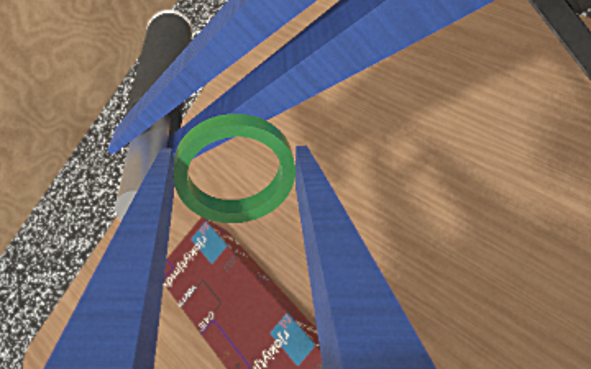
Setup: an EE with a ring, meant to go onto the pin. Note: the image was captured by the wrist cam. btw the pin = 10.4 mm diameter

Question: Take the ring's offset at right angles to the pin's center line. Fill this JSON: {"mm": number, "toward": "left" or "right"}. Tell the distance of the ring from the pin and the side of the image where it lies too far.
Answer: {"mm": 21.3, "toward": "right"}
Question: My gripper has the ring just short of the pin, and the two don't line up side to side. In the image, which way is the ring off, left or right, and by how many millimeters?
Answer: Right, 21.3 mm
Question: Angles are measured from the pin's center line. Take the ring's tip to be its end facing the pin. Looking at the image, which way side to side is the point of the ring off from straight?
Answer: Left
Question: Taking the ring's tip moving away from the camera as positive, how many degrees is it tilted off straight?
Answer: -4°
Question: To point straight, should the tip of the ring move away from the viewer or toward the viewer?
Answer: away
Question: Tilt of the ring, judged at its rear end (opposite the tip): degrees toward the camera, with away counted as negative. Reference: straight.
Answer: -4°
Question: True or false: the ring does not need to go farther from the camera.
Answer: False
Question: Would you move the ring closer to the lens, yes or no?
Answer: No
